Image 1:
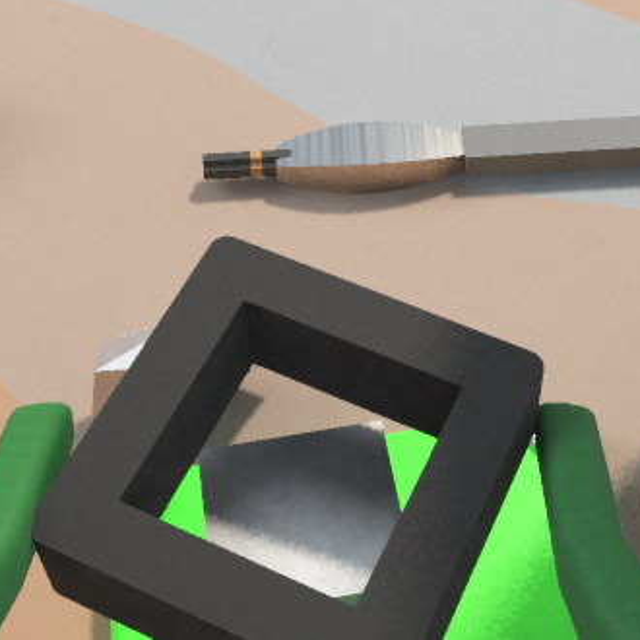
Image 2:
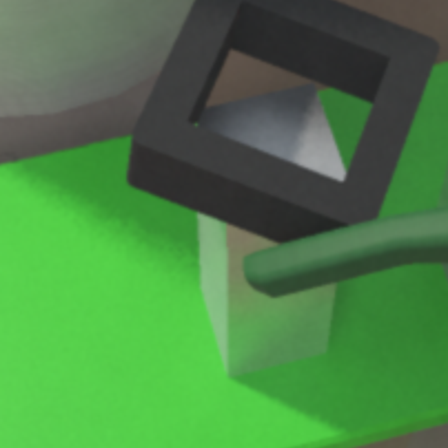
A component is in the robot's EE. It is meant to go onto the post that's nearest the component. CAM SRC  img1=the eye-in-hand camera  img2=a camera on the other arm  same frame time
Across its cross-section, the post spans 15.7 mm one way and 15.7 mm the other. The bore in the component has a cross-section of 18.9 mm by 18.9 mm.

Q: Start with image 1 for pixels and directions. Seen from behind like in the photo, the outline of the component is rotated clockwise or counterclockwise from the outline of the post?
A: clockwise
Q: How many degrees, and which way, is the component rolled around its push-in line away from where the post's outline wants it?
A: 35° clockwise.
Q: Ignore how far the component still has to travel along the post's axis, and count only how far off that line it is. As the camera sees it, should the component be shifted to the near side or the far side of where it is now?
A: the far side
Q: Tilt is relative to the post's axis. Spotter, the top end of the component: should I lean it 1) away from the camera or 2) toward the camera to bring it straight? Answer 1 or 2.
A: 1
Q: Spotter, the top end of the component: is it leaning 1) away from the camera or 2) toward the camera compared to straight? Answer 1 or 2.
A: 2
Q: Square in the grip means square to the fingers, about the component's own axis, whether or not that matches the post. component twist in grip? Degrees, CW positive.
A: +25°
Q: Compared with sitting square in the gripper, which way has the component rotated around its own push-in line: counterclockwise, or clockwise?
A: It has rotated clockwise, by 25 degrees.
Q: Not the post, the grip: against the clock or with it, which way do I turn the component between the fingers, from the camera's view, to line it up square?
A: against
